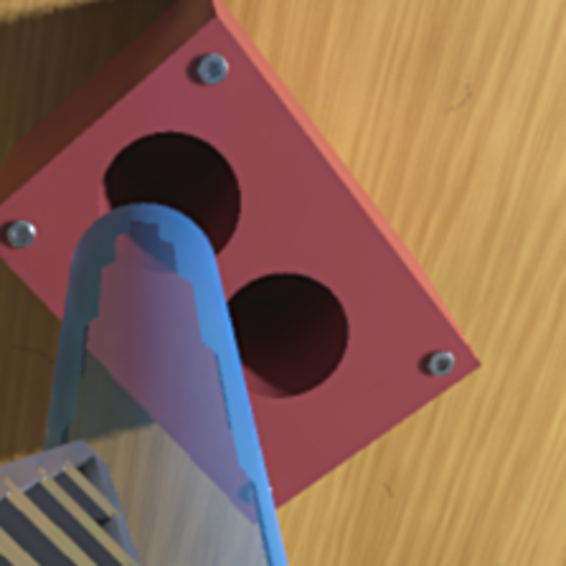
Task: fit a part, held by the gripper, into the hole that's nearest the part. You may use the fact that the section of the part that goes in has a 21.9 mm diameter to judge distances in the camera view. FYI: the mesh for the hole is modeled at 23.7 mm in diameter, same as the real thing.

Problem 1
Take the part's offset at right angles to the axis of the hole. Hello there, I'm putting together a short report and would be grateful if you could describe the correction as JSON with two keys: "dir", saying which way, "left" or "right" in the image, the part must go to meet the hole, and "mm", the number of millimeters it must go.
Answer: {"dir": "right", "mm": 4.2}
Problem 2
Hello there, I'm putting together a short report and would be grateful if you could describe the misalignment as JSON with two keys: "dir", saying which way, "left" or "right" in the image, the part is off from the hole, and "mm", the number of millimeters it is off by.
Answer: {"dir": "left", "mm": 4.2}
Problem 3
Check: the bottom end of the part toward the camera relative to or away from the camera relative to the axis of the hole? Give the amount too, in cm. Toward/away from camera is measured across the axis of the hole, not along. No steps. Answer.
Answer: Away, 0.39 cm
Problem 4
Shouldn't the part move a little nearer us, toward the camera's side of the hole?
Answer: Yes
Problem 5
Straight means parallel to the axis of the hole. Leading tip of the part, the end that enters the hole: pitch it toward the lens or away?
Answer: Toward the lens
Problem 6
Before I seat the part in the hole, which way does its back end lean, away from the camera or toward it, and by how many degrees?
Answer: Toward the camera, by 2 degrees.
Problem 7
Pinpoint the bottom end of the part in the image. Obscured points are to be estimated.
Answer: [143, 275]
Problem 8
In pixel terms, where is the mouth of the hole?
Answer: [170, 204]
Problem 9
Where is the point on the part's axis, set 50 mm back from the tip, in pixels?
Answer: [149, 410]
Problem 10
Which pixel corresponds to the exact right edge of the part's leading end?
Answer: [209, 274]
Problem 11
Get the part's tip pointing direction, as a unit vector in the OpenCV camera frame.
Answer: [-0.05, -0.46, 0.88]
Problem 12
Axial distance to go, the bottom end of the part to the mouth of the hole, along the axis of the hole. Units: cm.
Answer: 2.44 cm
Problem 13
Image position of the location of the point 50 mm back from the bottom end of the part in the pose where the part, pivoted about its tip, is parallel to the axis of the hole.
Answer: [140, 424]
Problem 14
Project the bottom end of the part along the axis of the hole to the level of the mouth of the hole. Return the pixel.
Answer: [144, 227]
